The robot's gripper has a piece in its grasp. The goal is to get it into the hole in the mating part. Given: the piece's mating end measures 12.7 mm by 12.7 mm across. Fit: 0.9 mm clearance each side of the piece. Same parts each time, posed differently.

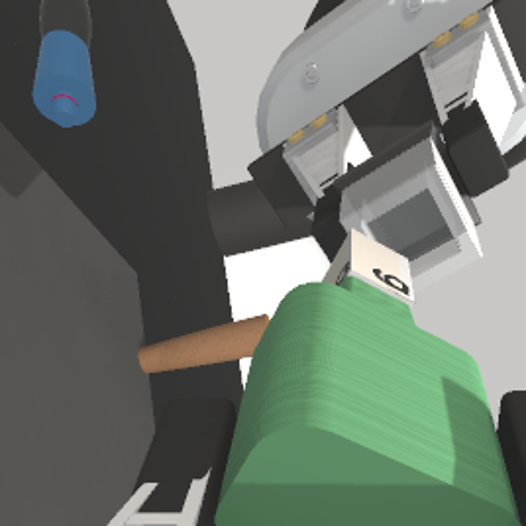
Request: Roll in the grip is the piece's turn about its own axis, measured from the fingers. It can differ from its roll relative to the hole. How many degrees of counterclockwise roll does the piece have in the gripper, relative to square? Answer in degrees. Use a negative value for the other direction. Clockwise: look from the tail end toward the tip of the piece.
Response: -31.0
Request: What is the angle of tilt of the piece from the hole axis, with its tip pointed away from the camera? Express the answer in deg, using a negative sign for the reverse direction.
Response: 0.9
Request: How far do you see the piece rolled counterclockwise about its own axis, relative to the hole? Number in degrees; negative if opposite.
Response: 29.6
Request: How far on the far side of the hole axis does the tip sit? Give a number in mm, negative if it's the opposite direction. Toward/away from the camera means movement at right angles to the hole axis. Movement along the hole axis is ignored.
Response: 4.8
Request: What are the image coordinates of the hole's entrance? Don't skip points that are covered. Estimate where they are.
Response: (411, 239)

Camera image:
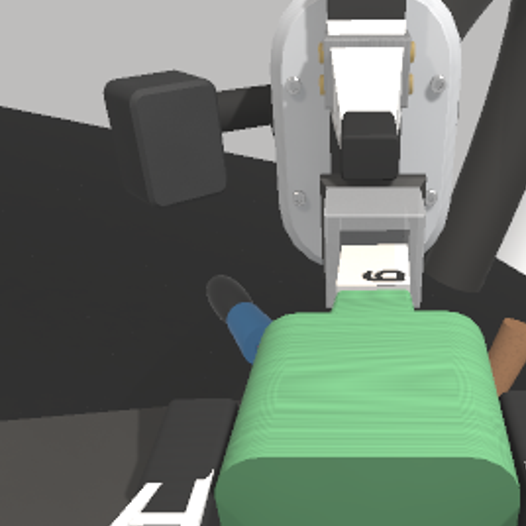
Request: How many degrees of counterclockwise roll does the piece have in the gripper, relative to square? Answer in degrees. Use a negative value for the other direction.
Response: 0.0
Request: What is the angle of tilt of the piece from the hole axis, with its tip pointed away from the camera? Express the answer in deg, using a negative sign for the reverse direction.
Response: 0.9
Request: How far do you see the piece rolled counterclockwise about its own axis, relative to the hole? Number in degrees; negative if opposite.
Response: 1.7
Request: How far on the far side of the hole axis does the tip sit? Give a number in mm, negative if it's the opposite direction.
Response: -1.6
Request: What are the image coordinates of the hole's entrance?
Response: (374, 263)

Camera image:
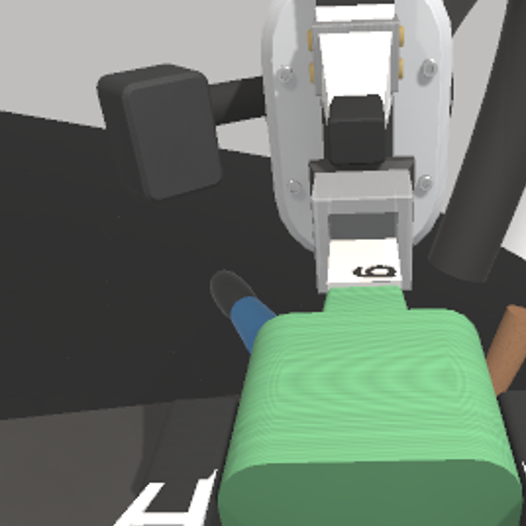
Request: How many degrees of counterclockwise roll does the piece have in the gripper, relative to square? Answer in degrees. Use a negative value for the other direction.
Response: 0.0
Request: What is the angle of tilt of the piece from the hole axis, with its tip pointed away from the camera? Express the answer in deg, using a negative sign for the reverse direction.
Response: 0.0
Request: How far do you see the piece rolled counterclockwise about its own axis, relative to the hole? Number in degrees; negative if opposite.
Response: 0.0
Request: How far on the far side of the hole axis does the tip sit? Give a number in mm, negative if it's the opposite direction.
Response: 0.0
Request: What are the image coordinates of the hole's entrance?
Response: (363, 247)

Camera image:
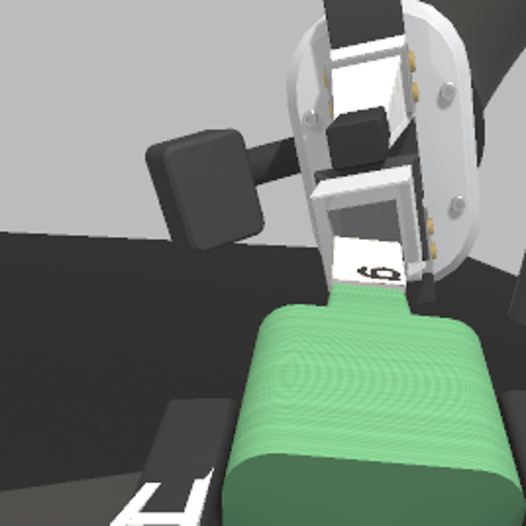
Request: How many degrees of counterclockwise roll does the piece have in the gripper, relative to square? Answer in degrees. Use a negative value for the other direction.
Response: -7.8
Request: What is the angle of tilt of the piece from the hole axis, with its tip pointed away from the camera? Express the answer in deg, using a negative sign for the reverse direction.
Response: -4.9
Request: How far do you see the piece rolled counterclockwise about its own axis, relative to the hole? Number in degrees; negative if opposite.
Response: -16.4
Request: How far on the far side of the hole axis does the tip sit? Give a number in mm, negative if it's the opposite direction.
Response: 2.3
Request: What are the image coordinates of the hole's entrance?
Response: (366, 240)

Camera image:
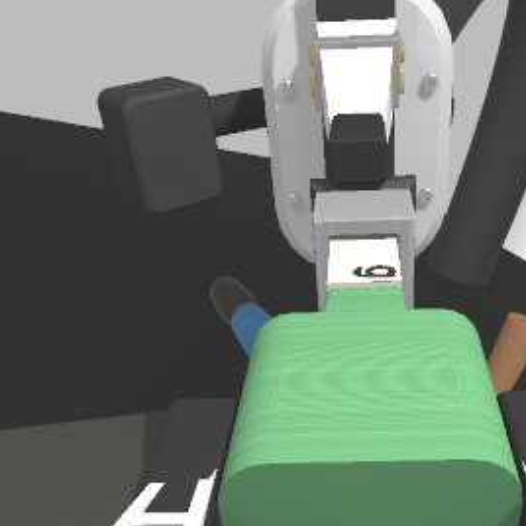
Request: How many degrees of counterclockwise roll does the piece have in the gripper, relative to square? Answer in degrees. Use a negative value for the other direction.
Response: 0.0
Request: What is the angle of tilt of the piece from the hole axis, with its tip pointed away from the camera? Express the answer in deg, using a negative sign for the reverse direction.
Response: 0.0
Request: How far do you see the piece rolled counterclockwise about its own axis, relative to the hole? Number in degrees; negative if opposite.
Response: 0.0
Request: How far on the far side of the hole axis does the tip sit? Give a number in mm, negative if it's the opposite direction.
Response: -3.3
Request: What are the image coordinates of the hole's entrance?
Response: (364, 267)

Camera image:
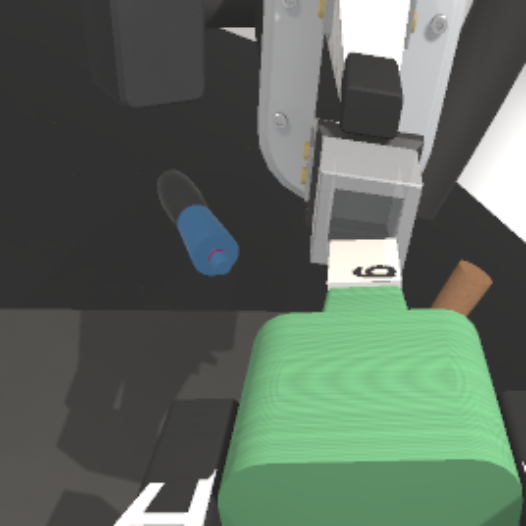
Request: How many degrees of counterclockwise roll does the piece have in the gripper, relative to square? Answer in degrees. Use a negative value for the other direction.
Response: 0.0
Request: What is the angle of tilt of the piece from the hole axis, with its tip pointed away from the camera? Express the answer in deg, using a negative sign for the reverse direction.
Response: 7.3
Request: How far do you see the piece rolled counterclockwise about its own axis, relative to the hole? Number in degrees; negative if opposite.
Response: 10.8
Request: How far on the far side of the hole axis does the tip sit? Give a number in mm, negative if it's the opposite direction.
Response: 1.7
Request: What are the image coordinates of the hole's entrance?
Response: (363, 226)

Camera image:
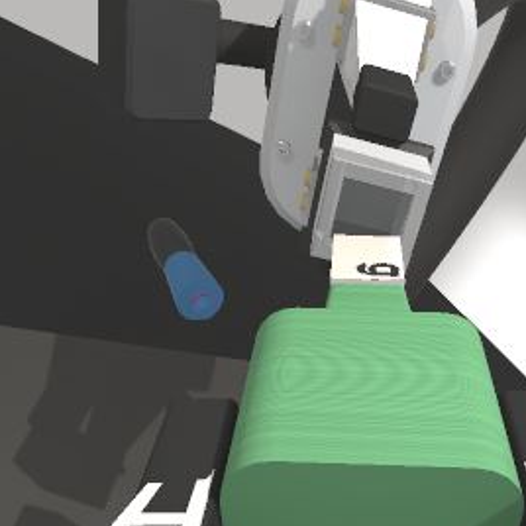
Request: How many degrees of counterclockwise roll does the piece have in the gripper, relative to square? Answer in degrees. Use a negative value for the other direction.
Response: -4.0
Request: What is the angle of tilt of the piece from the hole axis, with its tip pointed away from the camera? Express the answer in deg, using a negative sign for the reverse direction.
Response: -0.9
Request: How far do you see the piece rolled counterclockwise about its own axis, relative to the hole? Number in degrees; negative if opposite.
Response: 12.0
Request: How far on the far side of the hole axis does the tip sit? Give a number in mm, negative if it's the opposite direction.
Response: 5.1
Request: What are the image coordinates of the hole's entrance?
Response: (369, 221)

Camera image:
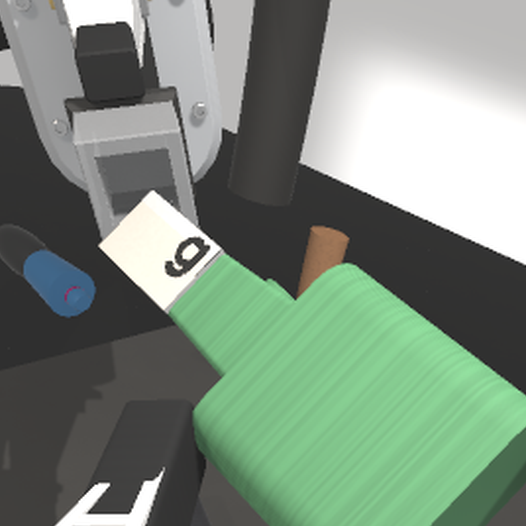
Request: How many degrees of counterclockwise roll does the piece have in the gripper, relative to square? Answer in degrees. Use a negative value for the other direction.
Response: 19.7
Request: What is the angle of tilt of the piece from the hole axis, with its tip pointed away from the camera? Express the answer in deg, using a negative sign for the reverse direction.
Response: -8.4
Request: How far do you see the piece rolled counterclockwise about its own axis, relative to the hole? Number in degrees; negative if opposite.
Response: 27.4
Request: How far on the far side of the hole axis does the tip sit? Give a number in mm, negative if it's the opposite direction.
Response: -4.4
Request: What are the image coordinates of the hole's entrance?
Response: (140, 188)
